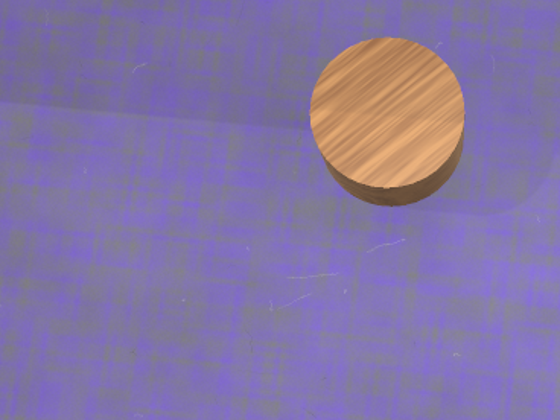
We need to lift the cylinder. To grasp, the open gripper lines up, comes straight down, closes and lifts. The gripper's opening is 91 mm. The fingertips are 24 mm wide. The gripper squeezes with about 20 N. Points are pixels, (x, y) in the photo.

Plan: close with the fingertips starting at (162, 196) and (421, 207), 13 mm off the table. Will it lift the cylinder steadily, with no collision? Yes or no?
No
